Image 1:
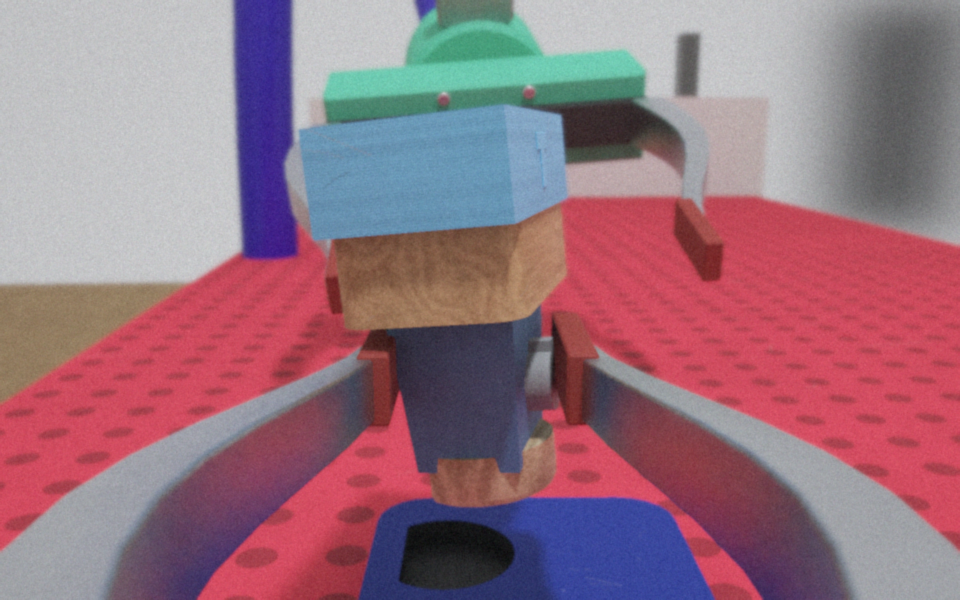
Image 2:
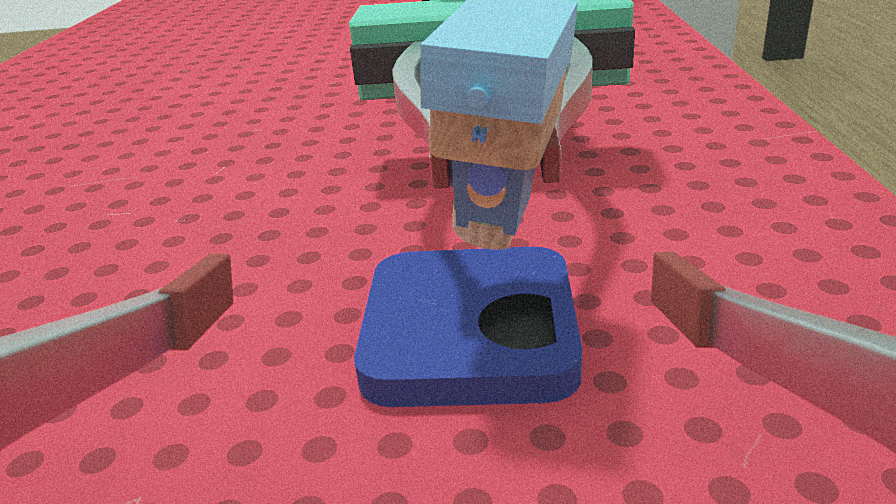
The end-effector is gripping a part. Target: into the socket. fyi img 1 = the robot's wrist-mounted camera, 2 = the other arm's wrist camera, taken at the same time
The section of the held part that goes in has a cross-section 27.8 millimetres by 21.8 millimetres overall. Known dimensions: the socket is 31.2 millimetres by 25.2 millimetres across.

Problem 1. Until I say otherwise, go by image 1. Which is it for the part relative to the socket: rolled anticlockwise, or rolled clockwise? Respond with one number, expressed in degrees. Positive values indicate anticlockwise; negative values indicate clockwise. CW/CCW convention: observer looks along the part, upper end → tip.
-14
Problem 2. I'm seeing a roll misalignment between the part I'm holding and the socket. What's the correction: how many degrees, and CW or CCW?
14° CCW
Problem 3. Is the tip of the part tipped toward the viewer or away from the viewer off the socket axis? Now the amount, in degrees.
Toward, 3 degrees
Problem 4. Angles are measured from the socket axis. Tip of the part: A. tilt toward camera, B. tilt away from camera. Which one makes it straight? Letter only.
B
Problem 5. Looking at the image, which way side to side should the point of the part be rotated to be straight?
Left
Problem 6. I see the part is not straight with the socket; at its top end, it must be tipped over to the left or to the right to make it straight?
It must be tipped to the right.
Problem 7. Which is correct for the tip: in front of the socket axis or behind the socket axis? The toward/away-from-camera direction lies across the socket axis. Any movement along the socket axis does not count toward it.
In front
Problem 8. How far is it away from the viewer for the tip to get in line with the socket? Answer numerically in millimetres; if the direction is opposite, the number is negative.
18.2
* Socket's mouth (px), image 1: (445, 552)
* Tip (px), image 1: (487, 479)
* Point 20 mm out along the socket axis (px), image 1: (444, 469)
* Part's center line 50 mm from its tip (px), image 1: (460, 228)
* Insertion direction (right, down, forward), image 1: [0.00, 0.98, 0.21]
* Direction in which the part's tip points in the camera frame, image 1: [0.10, 0.98, 0.16]
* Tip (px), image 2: (493, 228)
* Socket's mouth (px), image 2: (524, 319)
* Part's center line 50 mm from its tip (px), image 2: (502, 87)
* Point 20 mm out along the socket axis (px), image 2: (523, 269)
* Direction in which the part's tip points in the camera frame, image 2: [-0.02, 0.84, 0.54]
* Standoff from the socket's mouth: 25.6 mm
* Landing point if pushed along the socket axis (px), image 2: (496, 290)
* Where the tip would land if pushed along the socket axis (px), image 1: (487, 596)
